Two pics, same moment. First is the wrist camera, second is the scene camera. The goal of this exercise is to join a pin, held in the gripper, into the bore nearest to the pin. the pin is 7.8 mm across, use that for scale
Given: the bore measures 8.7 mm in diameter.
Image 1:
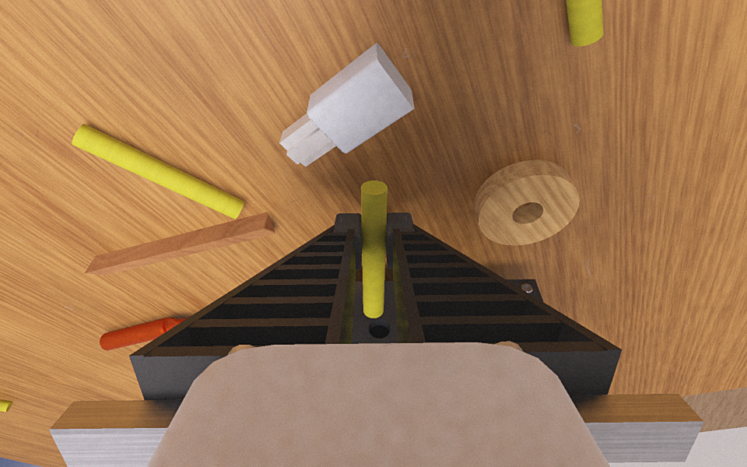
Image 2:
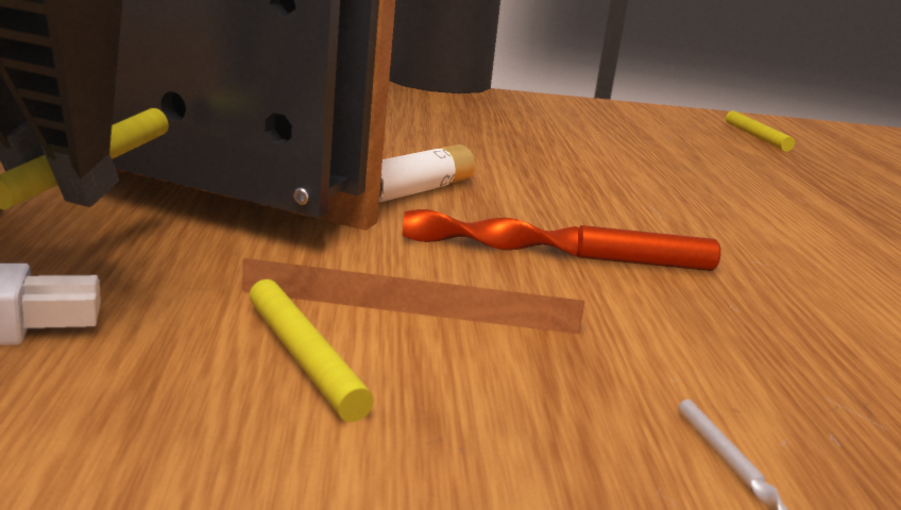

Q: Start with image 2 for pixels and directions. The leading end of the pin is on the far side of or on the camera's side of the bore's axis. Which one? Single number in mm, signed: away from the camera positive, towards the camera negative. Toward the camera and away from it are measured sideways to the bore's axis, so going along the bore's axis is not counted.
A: -1

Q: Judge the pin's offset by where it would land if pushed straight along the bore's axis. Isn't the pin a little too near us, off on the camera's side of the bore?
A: Yes

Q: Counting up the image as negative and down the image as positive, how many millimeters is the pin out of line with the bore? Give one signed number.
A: +3 mm

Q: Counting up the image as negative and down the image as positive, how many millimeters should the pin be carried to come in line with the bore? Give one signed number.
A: -3 mm

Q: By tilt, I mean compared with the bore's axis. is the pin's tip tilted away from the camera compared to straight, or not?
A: no
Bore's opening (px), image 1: (379, 328)
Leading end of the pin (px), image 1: (373, 309)
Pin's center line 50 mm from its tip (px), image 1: (374, 202)
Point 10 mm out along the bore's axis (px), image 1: (379, 315)
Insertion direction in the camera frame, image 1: [0.01, 0.68, 0.73]
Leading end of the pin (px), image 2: (156, 121)
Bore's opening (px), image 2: (173, 106)
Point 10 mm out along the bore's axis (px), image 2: (150, 112)
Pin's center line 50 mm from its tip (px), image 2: (16, 186)
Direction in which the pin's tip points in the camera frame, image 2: [0.38, -0.43, 0.82]
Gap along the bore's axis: 10 mm
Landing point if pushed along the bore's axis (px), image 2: (179, 115)
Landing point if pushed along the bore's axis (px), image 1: (373, 323)
